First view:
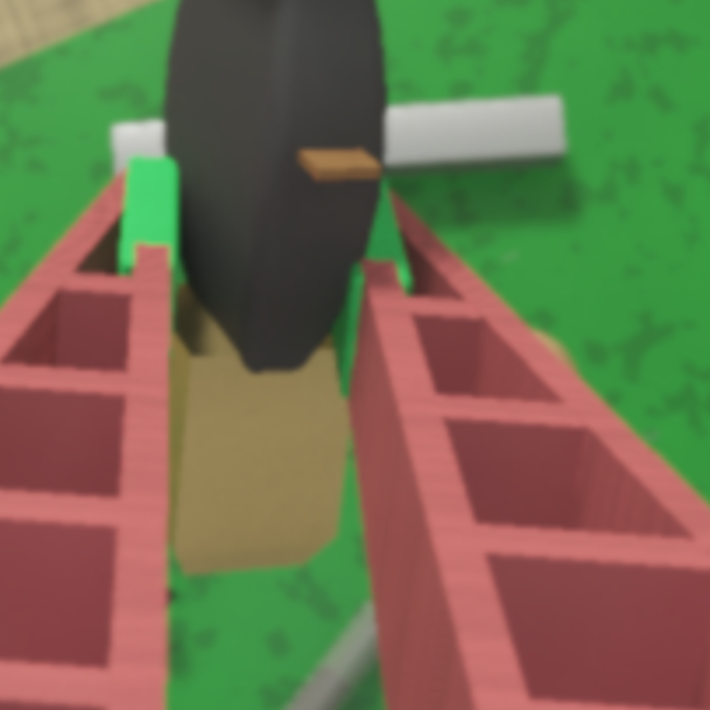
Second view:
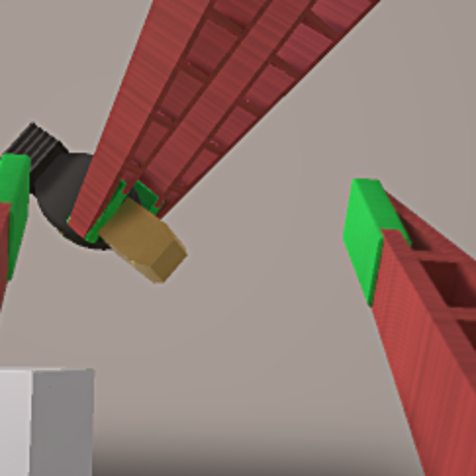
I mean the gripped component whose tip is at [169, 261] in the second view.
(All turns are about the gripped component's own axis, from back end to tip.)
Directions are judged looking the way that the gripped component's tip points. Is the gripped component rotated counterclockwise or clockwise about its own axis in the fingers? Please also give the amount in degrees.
17 deg counterclockwise
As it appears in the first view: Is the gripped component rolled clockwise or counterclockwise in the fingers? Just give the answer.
counterclockwise
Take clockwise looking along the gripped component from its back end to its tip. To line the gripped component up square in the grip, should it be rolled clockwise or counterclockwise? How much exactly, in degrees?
17 deg clockwise
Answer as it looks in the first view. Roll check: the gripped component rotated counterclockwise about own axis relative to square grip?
yes
